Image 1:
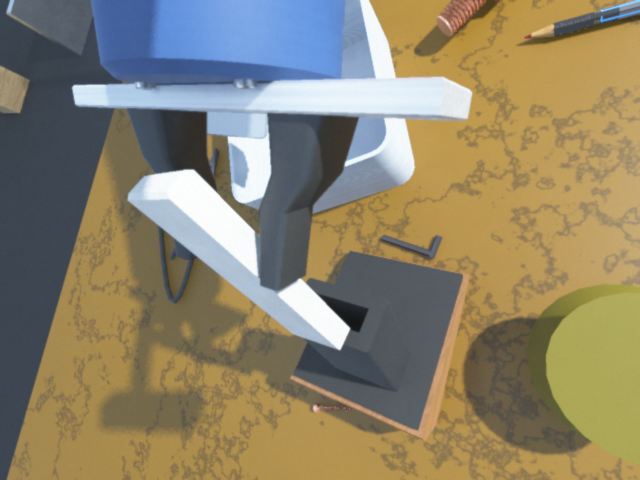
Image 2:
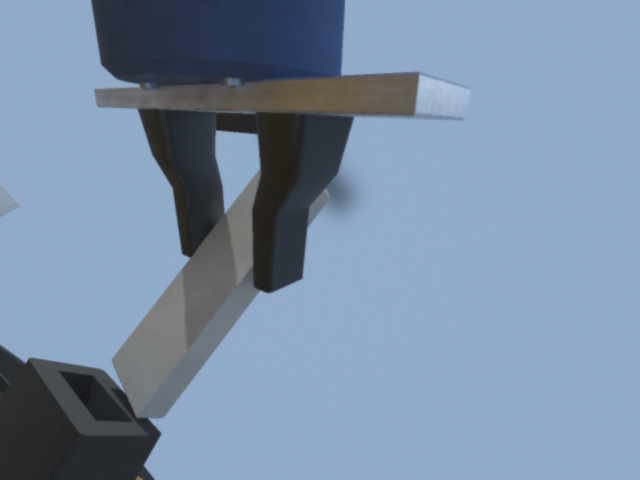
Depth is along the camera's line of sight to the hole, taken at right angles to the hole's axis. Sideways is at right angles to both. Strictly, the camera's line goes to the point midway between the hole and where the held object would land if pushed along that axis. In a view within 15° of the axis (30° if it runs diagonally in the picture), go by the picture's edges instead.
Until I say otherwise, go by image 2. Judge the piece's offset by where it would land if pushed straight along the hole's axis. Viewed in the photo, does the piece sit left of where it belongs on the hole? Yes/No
No

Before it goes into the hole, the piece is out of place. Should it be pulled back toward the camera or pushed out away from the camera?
Pulled back

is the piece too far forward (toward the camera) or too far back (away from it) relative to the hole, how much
too far back, 6.3 mm

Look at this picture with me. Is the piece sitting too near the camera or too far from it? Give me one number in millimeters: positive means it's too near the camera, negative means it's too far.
-6.3 mm

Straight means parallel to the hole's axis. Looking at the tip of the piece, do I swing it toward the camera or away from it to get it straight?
Toward

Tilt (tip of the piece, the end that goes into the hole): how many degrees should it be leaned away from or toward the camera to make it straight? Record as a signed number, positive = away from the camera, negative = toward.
-11°

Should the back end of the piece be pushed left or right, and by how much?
Left, 6°
